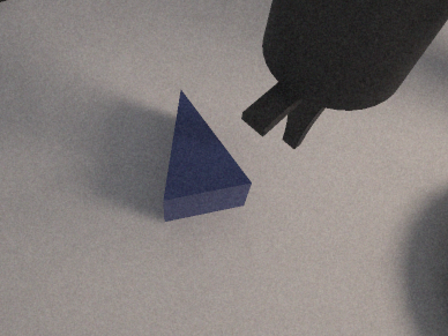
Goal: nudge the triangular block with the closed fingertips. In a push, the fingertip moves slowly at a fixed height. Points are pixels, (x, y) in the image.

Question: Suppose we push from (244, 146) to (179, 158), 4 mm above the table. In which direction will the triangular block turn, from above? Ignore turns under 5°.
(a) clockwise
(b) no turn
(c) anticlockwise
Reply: c
